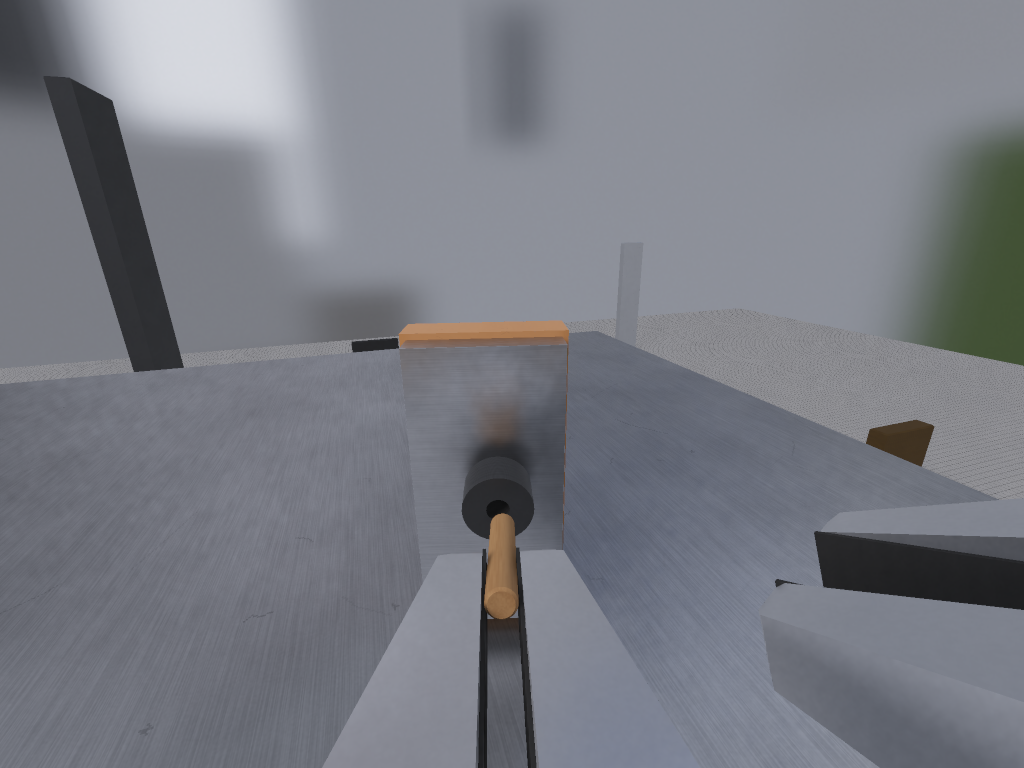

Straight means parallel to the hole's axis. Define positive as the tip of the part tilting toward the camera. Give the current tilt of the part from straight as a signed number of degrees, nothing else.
-14
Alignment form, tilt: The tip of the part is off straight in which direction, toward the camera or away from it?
The tip is off straight by 14° away from the camera.
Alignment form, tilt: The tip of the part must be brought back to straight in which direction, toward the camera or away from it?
The tip must be brought back 14° toward the camera.
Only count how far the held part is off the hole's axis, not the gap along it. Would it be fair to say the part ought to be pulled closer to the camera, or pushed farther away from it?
pushed
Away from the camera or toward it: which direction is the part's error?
Toward the camera.
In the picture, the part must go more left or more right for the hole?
More left
